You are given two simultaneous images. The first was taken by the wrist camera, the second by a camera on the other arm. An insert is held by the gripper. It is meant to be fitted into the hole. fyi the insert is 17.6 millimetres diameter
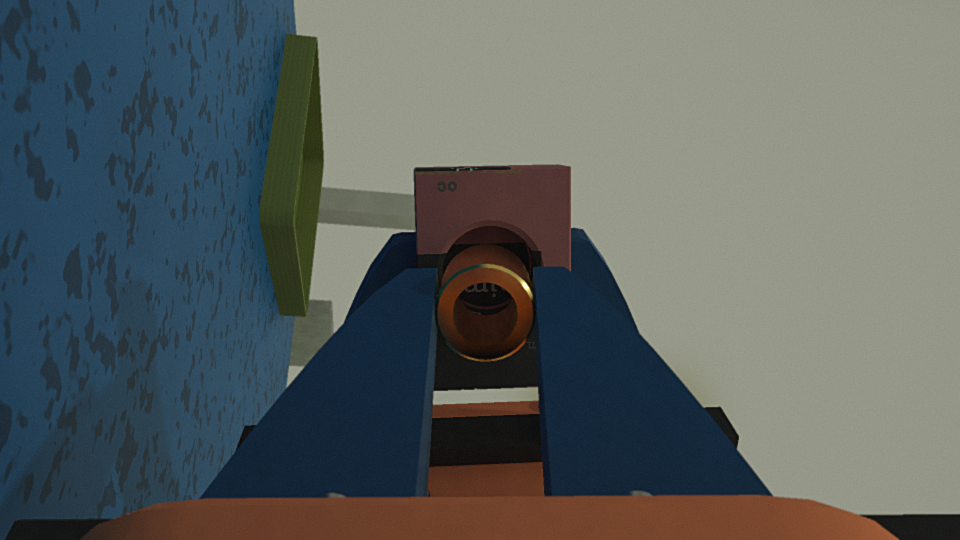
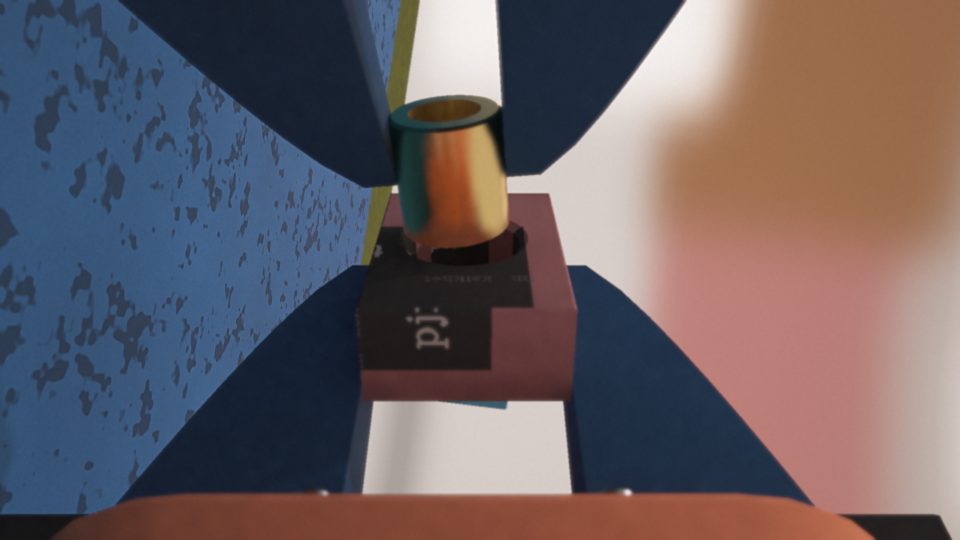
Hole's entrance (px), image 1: x=490, y=274
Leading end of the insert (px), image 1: x=486, y=287
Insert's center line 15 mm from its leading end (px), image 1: x=485, y=308
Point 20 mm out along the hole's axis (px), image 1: x=498, y=294
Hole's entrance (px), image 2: x=463, y=237
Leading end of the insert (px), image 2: x=456, y=222
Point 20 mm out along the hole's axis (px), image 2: x=462, y=121
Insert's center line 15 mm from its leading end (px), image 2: x=447, y=136
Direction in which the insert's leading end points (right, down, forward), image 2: [0.08, 0.87, 0.49]
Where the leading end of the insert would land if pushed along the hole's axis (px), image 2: x=456, y=242
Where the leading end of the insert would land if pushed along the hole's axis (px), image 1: x=485, y=284
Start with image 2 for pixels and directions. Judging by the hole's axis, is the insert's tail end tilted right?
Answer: No
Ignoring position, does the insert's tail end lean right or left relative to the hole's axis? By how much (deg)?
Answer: Left, 5°
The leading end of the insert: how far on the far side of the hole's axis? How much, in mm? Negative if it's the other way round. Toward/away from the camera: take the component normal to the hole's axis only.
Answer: -2
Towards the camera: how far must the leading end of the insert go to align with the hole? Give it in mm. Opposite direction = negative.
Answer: -2
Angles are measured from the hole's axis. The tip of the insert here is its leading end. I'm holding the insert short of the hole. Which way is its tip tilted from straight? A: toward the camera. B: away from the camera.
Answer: B
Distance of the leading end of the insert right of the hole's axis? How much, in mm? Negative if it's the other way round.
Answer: -1
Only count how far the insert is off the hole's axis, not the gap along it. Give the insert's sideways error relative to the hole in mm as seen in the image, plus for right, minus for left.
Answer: -1 mm
